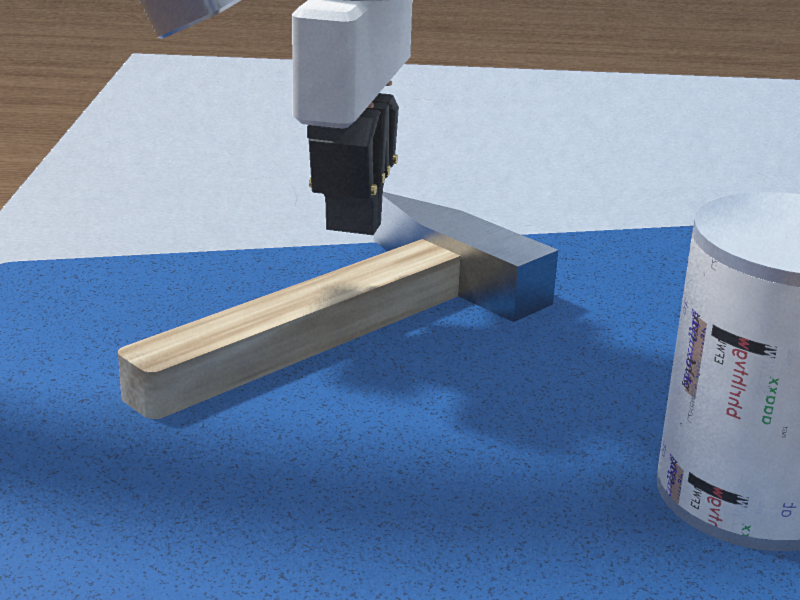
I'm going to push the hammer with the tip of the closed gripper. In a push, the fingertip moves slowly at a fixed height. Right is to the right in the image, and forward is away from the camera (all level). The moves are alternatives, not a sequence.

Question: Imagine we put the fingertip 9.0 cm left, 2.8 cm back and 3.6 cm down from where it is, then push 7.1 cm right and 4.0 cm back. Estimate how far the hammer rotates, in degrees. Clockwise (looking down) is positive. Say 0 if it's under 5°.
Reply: -27

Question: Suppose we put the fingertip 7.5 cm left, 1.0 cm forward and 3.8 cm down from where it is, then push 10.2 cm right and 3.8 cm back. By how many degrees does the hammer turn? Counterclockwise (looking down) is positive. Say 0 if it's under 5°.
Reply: 44

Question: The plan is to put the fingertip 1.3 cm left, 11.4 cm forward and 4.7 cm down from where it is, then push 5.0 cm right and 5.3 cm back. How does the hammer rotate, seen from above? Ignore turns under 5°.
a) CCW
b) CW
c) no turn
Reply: b

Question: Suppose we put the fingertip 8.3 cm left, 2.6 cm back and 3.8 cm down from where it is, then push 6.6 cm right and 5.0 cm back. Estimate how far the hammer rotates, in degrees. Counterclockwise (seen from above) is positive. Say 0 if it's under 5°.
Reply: 28

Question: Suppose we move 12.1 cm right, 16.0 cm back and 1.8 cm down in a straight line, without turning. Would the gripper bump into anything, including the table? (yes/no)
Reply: yes

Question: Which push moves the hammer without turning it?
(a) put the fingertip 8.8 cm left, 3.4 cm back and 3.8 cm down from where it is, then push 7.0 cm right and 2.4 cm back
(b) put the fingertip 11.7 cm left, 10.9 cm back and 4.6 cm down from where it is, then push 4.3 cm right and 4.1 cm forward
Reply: (b)
